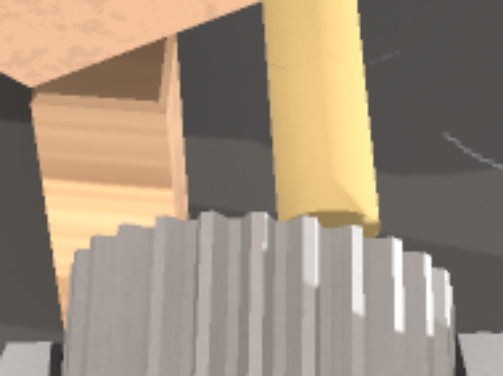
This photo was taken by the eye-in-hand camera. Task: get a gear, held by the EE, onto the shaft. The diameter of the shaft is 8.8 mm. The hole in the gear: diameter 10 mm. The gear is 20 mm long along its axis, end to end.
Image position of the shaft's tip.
(329, 230)
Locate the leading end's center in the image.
(259, 280)
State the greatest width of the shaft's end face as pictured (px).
101 px
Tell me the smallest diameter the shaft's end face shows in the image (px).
40 px
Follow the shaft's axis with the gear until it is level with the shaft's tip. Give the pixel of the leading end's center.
(257, 252)
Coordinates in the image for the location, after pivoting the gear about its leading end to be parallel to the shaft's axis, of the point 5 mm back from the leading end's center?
(262, 337)
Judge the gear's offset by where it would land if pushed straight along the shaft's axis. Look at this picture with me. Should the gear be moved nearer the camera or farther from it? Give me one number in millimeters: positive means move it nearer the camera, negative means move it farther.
+4.3 mm
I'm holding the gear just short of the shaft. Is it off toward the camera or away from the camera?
It's off away from the camera.
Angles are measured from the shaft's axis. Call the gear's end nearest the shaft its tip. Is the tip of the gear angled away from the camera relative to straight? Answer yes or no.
no
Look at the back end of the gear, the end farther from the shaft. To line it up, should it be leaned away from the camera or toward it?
Toward it
